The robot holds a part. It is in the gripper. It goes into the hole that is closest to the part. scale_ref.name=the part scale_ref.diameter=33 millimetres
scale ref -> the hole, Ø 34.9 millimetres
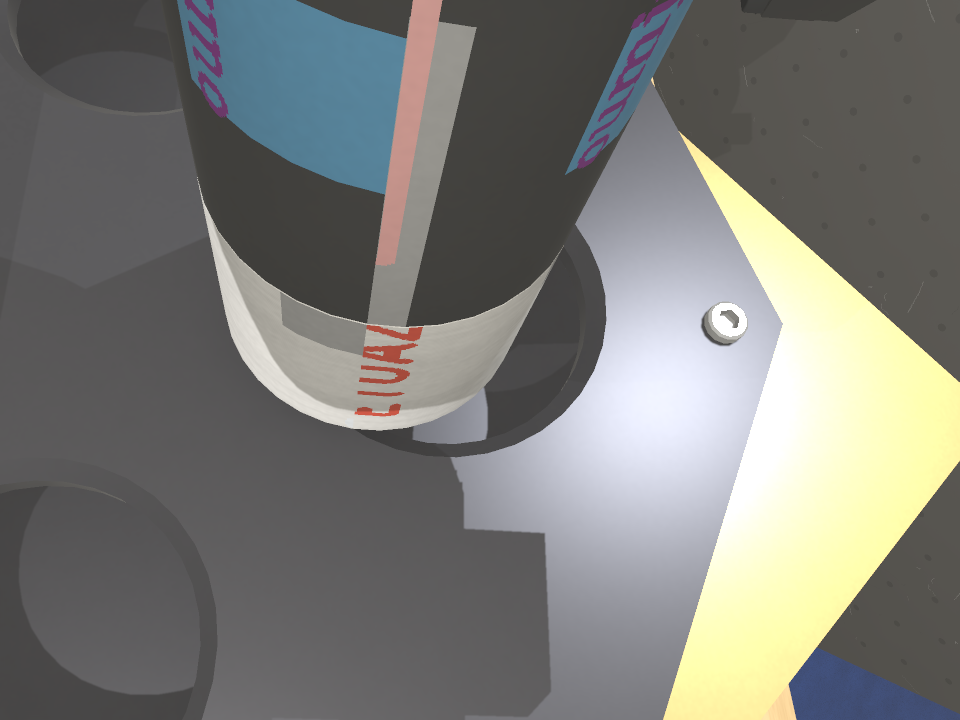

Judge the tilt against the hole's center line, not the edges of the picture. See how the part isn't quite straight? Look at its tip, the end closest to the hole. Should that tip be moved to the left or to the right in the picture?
Right

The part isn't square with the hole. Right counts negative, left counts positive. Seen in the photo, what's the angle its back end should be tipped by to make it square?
3°

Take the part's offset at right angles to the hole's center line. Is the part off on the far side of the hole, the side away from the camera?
No

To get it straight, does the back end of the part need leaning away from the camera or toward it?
Toward the camera

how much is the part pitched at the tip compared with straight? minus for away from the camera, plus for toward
+5°

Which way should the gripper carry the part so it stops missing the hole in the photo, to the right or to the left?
It should carry it to the right.

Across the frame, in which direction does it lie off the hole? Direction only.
left

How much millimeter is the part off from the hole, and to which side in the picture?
8.3 mm to the left
